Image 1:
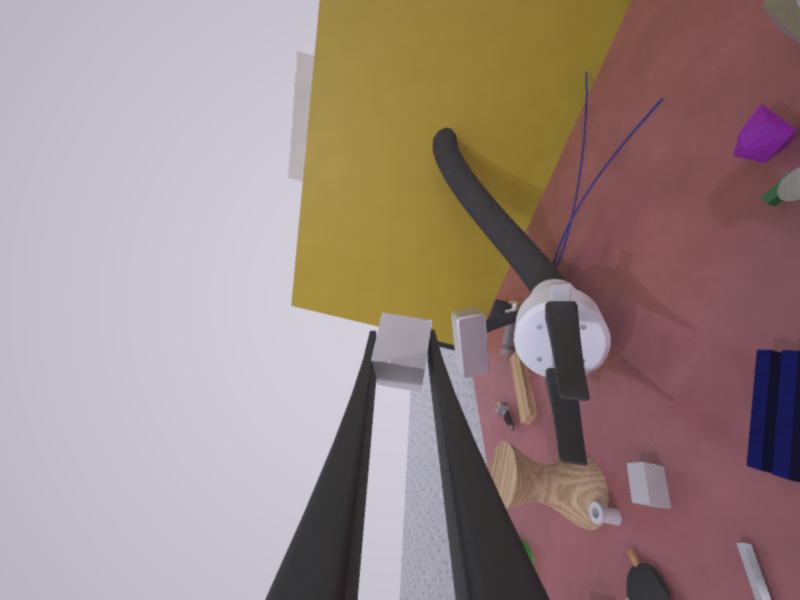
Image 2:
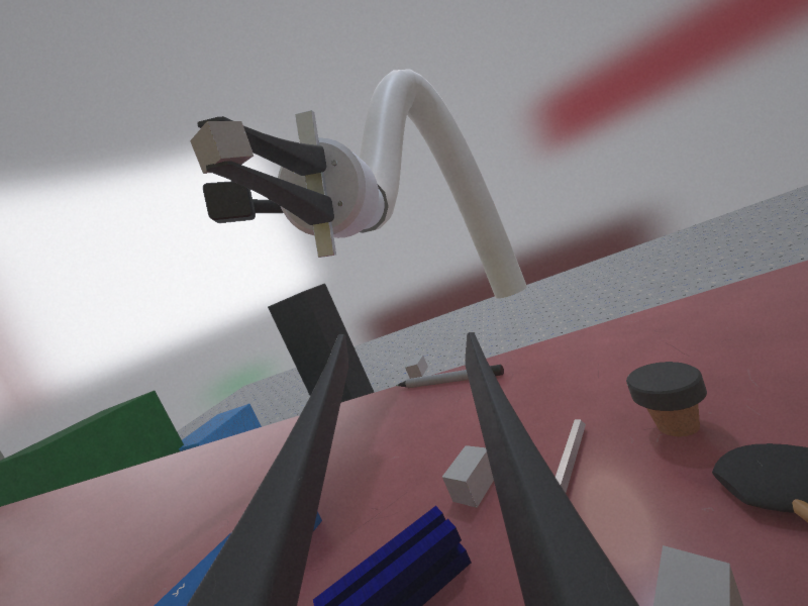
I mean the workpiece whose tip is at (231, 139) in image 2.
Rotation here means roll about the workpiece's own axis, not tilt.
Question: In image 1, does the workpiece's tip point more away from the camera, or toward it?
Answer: away
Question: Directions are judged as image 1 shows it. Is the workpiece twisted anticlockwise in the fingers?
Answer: no
